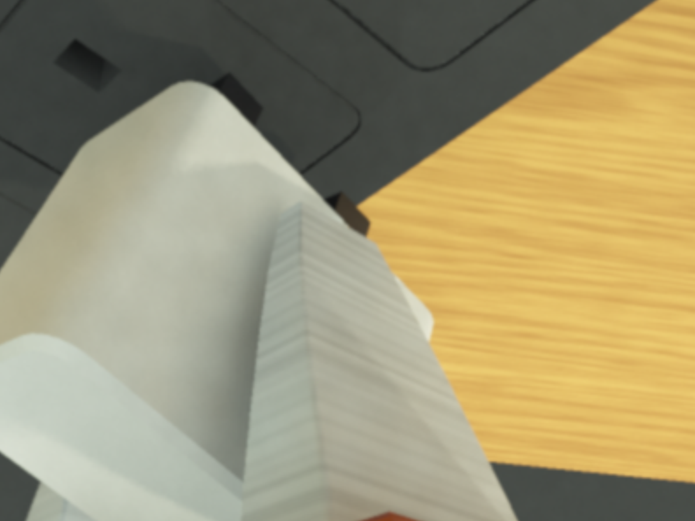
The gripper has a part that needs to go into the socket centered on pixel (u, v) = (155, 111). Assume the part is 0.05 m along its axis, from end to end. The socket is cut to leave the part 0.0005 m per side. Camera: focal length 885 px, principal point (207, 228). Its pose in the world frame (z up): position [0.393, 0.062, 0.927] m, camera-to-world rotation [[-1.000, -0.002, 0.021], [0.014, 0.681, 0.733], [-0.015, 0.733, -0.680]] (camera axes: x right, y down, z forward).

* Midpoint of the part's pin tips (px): (293, 153)
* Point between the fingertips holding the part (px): (233, 280)
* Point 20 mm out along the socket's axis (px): (146, 222)
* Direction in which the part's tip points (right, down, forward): [0.33, -0.70, 0.63]
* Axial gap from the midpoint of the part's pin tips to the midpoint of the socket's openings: 5.4 mm
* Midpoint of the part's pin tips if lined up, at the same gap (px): (153, 138)
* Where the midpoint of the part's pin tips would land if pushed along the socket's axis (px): (291, 126)

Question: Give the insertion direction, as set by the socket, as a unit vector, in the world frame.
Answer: [0.00, 0.00, -1.00]

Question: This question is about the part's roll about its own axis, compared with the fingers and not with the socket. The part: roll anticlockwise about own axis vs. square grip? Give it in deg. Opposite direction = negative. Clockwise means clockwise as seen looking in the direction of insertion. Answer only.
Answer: -3.4

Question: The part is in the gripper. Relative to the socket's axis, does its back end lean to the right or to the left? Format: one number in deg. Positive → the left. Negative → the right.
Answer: 18.6

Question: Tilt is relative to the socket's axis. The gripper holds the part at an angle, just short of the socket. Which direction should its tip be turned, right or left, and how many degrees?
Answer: Left, 18.6 degrees

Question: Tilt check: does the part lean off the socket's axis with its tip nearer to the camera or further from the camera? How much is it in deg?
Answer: Nearer, 0.6°

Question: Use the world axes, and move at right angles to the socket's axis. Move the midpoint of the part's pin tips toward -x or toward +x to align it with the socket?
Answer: +x

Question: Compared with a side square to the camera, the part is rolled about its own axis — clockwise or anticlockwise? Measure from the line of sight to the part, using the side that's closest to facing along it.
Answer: Clockwise

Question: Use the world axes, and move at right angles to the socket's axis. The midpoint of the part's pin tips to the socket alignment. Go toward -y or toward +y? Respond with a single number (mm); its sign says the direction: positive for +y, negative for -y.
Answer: -2.6

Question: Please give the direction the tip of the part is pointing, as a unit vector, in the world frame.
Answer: [-0.32, -0.01, -0.95]

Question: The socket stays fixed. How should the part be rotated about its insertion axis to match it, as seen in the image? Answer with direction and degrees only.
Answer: counterclockwise 3.1 degrees

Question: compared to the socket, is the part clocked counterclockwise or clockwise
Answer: clockwise

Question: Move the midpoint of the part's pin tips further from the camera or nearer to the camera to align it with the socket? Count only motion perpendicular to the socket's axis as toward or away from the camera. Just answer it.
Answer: Nearer

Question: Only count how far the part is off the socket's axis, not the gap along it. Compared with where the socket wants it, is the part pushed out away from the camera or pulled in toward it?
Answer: Pushed out
